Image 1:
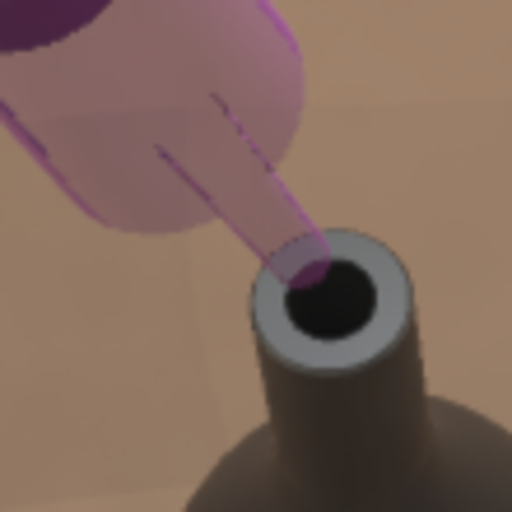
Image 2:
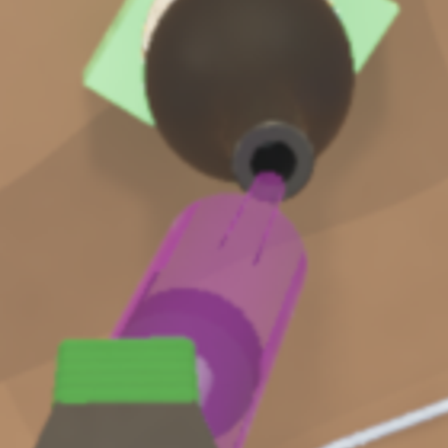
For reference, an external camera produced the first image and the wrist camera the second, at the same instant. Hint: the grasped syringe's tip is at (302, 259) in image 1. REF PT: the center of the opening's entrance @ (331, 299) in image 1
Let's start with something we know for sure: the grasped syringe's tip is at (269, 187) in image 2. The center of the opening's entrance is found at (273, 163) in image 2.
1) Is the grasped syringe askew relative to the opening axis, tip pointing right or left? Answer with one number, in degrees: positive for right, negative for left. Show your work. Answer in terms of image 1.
Tip at (302, 259)
30 mm back along its center line: (134, 59)
If it were straight, that would be at (263, 29)
The difference has a component of 132.3 px left
At about 16.17 px/mm, that's 132.3 / 16.17 = 8.2 mm
Its tail end leans asin(8.2 / 30) = 16° that way, so its tip points right
=> 16
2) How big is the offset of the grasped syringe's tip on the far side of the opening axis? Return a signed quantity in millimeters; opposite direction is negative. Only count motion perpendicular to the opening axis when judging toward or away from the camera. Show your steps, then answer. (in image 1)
Image 1: tip at (302, 259), opening at (331, 299)
Image 2: tip at (269, 187), opening at (273, 163)
Let g be the gap along the axis, d the offset away from image 1's camera, and s the offset to the right in image 1
s ≈ -1.5 mm
In image 1 it looks 2.9 mm out along the axis: 0.47 g + 0.88 d = 2.9
In image 2 it looks 2.8 mm out along the axis: 0.28 g - 0.95 d - 0.15 s = 2.8
Solving: g = 7.2 mm, d = -0.6 mm
=> -0.6
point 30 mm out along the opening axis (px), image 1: (295, 77)
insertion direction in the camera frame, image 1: [0.07, 0.35, 0.93]
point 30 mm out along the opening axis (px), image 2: (292, 230)
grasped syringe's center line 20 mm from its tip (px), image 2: (240, 250)
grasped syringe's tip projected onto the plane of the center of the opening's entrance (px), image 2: (265, 171)
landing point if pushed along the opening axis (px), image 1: (310, 311)
